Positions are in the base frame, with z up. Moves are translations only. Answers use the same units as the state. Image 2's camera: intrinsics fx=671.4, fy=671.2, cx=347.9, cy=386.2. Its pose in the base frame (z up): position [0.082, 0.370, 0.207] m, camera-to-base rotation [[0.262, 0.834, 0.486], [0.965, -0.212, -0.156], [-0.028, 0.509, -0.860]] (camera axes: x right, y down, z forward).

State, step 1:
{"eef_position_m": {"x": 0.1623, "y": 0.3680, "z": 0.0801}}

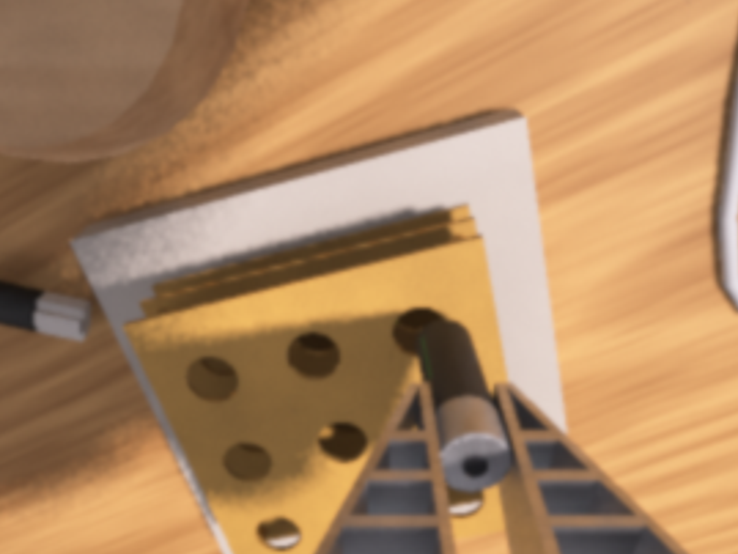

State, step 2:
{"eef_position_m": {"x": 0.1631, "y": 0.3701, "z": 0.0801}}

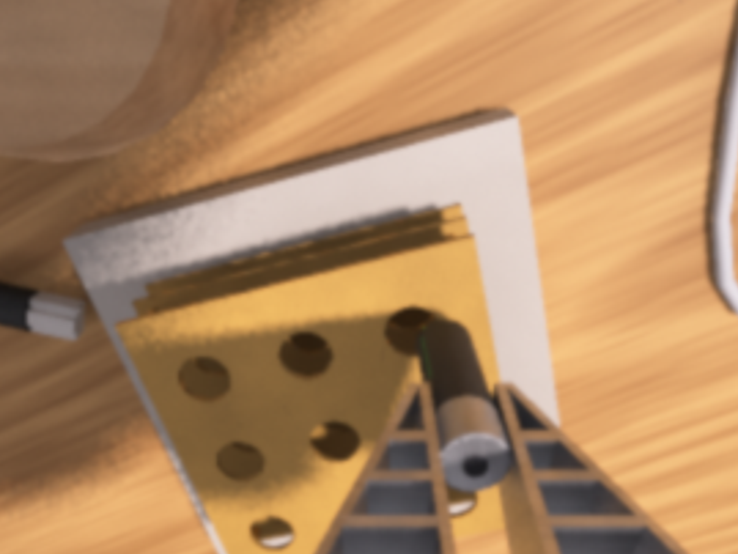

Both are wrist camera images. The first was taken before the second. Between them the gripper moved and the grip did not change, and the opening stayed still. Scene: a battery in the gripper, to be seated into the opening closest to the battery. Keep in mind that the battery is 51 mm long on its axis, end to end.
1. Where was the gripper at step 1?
{"x": 0.1623, "y": 0.3680, "z": 0.0801}

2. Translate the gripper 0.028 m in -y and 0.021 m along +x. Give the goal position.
{"x": 0.1841, "y": 0.3421, "z": 0.0801}
